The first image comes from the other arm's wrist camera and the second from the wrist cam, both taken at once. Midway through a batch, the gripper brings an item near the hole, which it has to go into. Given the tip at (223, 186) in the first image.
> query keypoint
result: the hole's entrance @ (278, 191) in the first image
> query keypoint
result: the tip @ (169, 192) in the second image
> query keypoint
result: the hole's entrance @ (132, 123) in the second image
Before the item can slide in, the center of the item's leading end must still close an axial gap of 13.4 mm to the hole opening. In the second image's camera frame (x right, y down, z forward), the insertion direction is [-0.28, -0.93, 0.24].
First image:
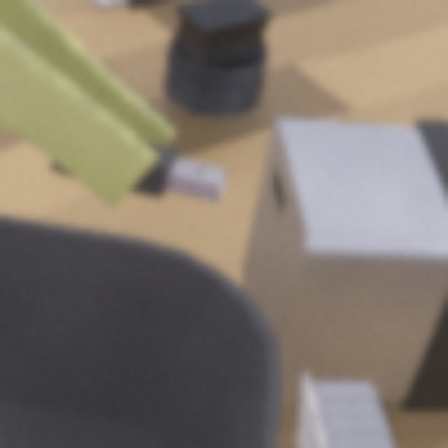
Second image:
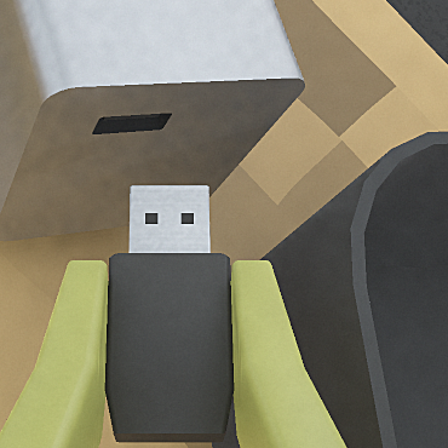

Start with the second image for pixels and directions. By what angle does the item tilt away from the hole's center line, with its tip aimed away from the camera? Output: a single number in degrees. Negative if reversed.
8
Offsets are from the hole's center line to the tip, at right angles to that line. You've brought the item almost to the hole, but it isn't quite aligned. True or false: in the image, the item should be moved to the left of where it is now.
True
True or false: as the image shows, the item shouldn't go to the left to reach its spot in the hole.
False
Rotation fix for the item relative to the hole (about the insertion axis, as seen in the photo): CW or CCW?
CW
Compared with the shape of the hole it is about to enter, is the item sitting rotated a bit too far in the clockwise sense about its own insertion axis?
No
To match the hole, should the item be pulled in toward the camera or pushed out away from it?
Pushed out
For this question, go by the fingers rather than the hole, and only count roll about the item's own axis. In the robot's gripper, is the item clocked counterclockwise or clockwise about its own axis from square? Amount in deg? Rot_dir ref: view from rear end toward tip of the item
0 degrees
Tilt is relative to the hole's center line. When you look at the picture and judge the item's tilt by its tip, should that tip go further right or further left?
The tip should go further left.
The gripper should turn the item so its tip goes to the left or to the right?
So the tip goes to the left.
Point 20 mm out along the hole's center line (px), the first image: (192, 187)
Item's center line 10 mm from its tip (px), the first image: (179, 176)
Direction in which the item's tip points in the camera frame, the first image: [0.96, 0.24, -0.11]
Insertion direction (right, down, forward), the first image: [0.99, 0.03, 0.10]
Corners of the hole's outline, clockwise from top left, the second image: (100, 117), (173, 112), (162, 129), (91, 134)
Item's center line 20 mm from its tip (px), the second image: (169, 313)
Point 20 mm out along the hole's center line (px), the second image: (167, 237)
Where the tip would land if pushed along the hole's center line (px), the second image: (145, 116)
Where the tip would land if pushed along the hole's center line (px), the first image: (281, 189)
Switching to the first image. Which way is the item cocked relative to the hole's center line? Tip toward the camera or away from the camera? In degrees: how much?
14 degrees toward
